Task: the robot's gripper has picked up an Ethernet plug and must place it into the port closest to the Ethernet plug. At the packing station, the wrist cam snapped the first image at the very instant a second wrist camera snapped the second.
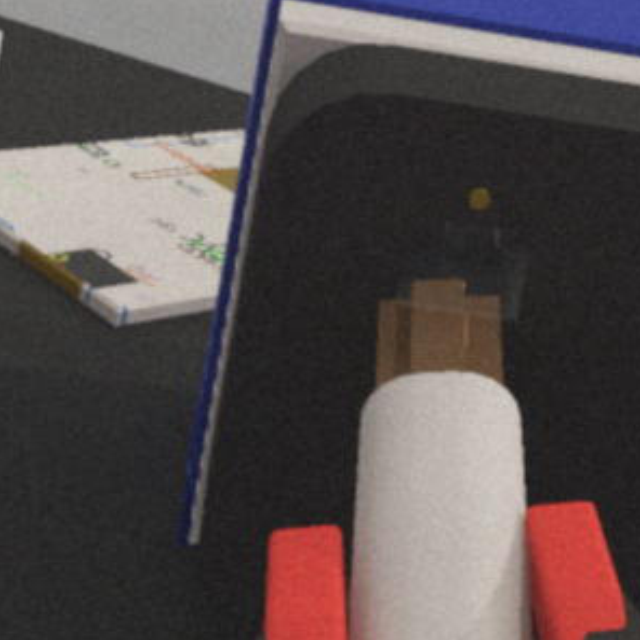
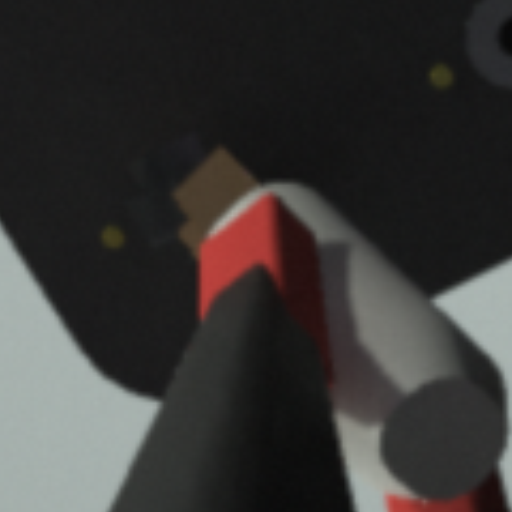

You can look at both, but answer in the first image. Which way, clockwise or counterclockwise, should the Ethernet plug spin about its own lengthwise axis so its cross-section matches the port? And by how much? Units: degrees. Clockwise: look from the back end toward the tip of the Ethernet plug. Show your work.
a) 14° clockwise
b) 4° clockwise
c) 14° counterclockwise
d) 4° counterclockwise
Across its tip, its midline runs from (382, 325) to (499, 320)
Matched to the port, that would run from (382, 314) to (498, 332)
So it's rolled about 14° counterclockwise
Answer: a
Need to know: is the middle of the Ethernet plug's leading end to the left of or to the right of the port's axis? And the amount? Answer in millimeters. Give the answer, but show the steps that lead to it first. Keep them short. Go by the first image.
Tip at (440, 323), port at (463, 279)
Gap along the axis ≈ 2.8 mm
Pushed straight in, it lands at (439, 312)
Its miss has a component of 29.5 px left
Scale that way ≈ 10.03 px/mm
Offset = 29.5 / 10.03 = 2.9 mm
Answer: left, 2.9 mm
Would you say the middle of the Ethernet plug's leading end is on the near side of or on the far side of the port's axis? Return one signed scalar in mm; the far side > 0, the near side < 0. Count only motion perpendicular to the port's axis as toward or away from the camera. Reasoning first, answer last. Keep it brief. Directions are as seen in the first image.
The first image: tip at (440, 323), port at (463, 279)
The second image: tip at (235, 209), port at (190, 199)
Let g be the gap along the axis, d the offset away from the first image's camera, and s the offset to the right in the first image
s ≈ -2.9 mm
In the first image it looks 3.8 mm out along the axis: 0.38 g + 0.92 d + 0.02 s = 3.8
In the second image it looks 1.0 mm out along the axis: 0.42 g - 0.66 d - 0.62 s = 1.0
Solving: g = 2.8 mm, d = 3.0 mm
Answer: 3.0
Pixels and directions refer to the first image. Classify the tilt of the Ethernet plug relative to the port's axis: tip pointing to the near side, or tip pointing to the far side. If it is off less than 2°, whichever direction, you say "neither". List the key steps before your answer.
If it were straight, the Ethernet plug would be seen about 24° from end-on
It's seen about 38° from end-on
Its back end leans 38 - 24 = 14° to the far side, so its tip points to the near side
Answer: near side
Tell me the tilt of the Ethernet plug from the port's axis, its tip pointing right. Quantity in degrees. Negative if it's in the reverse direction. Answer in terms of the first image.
6
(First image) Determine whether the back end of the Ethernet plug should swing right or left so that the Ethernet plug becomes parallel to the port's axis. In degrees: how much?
right, 6°
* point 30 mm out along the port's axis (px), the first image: (490, 413)
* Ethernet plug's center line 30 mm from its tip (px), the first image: (440, 545)
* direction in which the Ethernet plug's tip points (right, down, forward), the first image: [-0.04, -0.46, 0.89]
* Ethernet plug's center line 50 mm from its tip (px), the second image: (422, 416)
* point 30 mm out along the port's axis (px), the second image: (196, 348)
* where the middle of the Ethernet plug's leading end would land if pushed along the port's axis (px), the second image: (234, 196)
